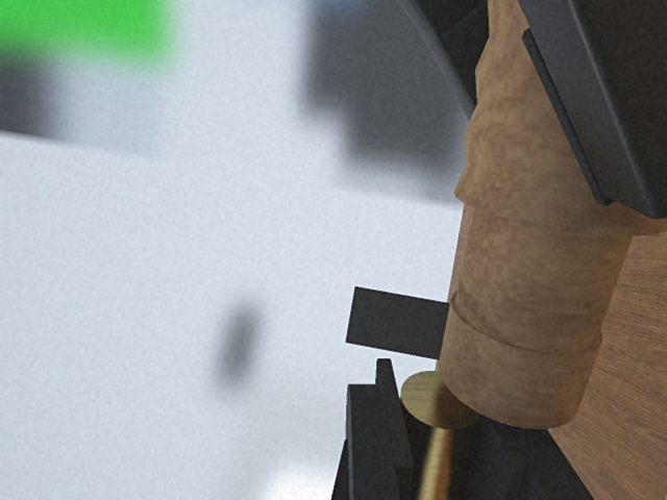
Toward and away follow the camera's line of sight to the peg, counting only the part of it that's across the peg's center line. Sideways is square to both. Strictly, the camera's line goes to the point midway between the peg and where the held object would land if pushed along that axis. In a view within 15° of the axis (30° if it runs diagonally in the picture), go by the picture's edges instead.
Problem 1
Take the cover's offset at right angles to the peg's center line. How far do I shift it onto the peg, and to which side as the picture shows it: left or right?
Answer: 7.8 mm to the left
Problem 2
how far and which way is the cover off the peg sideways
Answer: 7.8 mm right
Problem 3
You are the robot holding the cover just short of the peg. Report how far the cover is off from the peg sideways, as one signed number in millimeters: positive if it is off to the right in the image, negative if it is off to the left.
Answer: +7.8 mm
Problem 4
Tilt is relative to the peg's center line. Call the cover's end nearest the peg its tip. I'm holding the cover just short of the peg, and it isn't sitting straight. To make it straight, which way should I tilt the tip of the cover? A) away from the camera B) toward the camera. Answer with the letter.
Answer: A
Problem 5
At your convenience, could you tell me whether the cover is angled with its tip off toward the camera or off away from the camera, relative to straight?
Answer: Toward
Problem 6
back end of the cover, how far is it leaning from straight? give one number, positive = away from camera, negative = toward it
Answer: +4.2°
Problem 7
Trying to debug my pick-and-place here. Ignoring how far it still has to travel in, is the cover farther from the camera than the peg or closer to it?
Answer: Farther
